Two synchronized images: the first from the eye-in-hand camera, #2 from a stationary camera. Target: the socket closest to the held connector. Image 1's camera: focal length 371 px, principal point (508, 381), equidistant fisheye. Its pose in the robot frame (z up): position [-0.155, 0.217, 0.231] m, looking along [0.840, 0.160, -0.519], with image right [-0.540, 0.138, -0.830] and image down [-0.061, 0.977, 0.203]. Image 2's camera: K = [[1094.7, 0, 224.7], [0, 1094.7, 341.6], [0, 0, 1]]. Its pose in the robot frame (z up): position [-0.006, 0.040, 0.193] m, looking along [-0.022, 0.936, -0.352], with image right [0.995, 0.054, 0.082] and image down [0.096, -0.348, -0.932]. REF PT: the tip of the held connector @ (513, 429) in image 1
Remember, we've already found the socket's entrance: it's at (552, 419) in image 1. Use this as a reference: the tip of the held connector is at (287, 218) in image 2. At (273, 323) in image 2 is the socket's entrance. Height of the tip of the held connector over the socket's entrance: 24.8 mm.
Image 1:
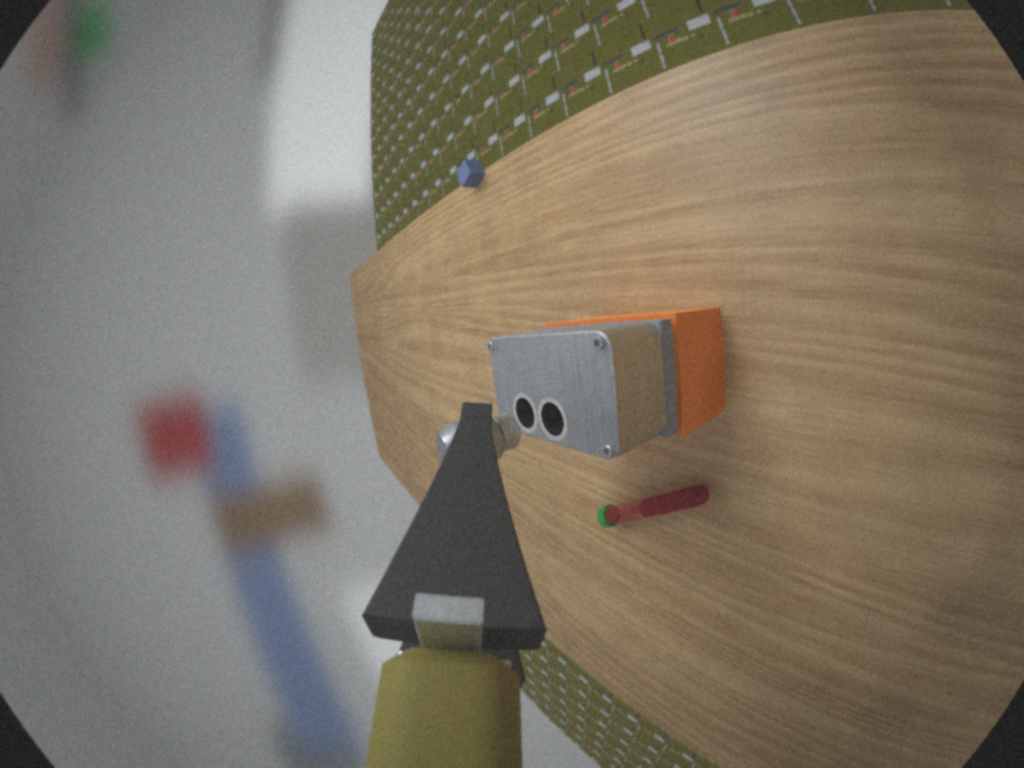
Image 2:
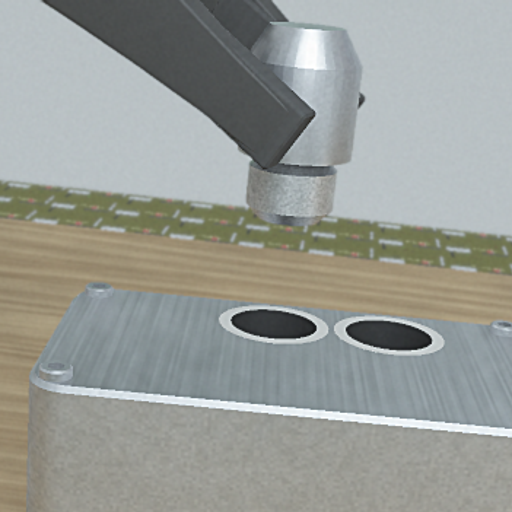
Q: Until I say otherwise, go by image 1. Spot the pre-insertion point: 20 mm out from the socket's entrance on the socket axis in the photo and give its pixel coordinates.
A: (522, 429)
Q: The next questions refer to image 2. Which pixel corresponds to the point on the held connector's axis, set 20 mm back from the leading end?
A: (297, 125)
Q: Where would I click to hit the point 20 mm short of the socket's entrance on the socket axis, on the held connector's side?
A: (282, 237)
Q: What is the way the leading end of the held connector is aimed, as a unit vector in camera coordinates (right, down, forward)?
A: [-0.08, 0.93, 0.35]
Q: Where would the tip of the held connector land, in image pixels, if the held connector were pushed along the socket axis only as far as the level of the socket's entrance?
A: (276, 326)
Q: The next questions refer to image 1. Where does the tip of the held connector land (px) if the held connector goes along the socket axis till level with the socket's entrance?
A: (551, 416)
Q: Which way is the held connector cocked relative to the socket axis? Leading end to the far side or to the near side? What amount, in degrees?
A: 0.0 deg
